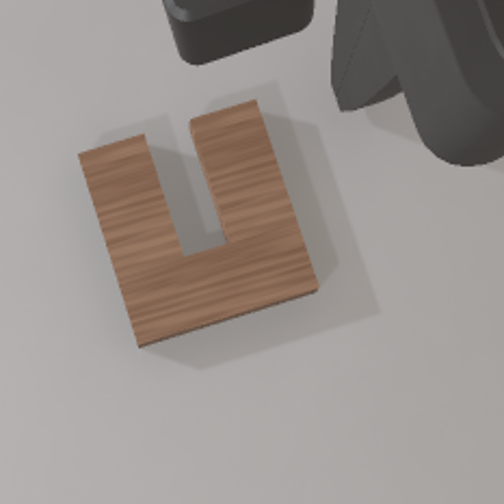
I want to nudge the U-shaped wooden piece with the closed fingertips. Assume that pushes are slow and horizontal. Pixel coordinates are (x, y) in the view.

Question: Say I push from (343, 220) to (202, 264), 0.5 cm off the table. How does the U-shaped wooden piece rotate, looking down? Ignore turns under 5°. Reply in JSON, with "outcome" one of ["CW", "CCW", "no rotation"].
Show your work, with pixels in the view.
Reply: In the view, it goes mostly left.
The center of mass is at (199, 230).
The push's line passes below the center of mass.
Pushing left, below the center of mass, turns it clockwise.
Answer: {"outcome": "CW"}
